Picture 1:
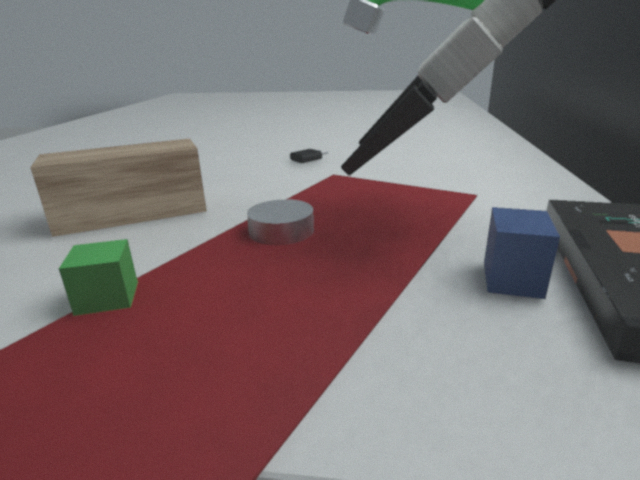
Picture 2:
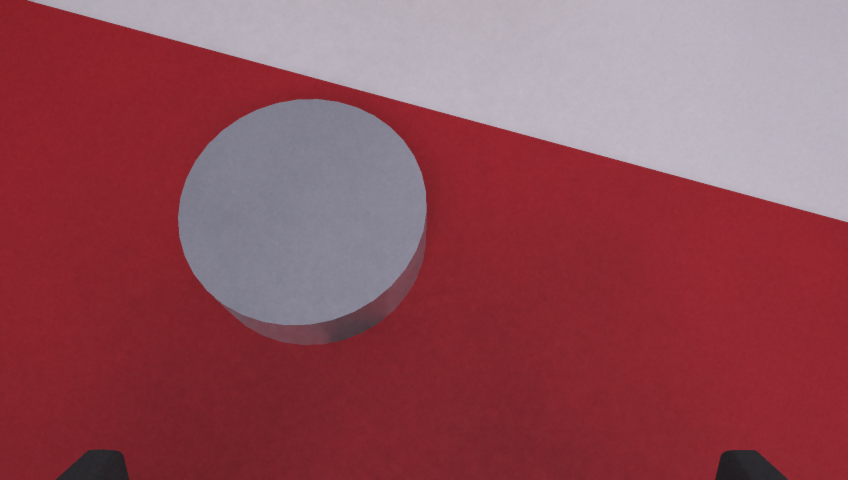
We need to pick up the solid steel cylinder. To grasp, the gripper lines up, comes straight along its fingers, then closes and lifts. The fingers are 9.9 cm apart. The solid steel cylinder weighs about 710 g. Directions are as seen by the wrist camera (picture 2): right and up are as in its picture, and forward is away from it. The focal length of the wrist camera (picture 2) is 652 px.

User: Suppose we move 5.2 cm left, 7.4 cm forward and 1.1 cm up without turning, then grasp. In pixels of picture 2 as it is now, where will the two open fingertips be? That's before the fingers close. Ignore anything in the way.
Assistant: (62, 338) and (413, 338)

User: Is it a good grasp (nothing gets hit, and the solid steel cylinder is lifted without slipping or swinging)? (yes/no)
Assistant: no

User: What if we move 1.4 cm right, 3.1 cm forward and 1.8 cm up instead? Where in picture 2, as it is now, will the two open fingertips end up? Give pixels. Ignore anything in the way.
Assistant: (255, 337) and (714, 337)

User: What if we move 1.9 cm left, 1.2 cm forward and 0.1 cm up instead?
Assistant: (55, 447) and (586, 447)
